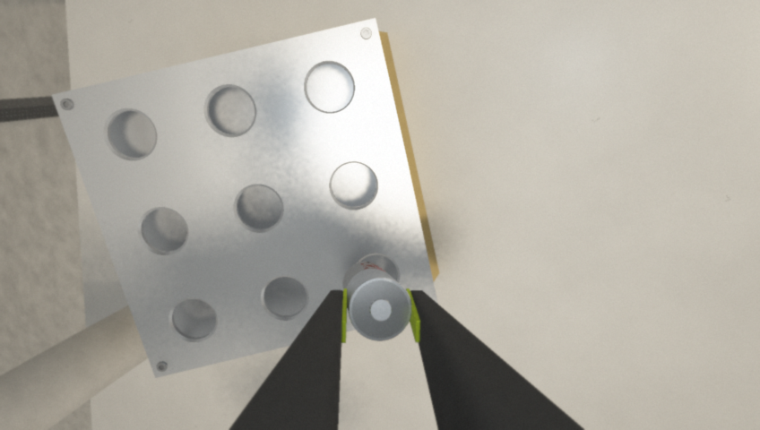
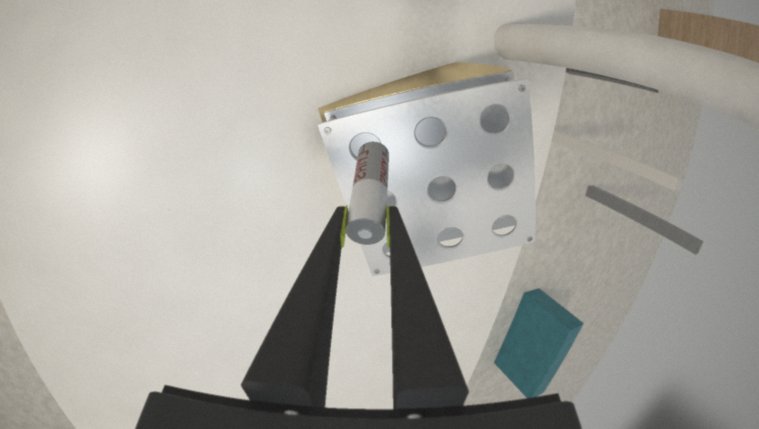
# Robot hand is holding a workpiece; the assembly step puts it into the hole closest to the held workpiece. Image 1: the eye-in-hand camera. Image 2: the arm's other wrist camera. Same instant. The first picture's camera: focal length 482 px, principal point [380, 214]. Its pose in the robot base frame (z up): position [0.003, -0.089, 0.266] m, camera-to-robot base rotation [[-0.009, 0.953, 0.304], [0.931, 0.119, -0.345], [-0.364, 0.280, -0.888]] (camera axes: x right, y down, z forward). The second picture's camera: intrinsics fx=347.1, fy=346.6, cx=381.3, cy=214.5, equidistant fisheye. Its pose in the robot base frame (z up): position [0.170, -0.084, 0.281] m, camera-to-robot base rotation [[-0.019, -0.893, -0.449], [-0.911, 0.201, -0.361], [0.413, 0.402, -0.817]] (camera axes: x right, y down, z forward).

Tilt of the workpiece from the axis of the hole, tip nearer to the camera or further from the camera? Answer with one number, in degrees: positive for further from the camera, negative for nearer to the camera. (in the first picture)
12.3
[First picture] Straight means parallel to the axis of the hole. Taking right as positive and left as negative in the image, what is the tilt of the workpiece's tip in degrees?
-4.2°
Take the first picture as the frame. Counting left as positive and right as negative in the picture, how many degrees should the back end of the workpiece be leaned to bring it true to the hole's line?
4.2°
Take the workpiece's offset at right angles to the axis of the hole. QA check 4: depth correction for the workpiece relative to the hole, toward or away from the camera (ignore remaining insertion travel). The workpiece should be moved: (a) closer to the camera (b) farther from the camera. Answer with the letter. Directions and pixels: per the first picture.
b
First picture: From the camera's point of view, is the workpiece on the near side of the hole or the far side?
The near side.
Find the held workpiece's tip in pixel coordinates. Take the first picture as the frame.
[364, 283]
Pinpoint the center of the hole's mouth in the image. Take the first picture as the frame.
[376, 276]
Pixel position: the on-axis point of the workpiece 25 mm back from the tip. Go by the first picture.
[369, 290]
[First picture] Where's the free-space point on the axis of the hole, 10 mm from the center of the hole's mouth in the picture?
[377, 283]
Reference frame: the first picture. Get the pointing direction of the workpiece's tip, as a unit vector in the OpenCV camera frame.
[-0.10, 0.02, 0.99]
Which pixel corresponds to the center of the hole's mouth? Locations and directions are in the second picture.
[365, 148]
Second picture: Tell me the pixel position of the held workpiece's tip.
[373, 154]
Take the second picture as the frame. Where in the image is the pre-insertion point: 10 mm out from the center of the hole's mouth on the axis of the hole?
[365, 153]
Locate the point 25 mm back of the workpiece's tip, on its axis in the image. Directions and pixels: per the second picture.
[371, 177]
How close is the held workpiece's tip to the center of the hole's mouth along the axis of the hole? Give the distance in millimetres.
10.8 mm
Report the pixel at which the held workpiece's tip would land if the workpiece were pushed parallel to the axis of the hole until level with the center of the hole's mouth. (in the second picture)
[374, 148]
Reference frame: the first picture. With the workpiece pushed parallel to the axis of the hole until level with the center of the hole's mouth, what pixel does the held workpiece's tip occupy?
[364, 276]
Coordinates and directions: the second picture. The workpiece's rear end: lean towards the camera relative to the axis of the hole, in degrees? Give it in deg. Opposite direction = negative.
-12.8
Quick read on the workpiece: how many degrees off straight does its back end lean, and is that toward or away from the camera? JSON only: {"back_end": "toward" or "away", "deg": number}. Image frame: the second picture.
{"back_end": "away", "deg": 12.8}
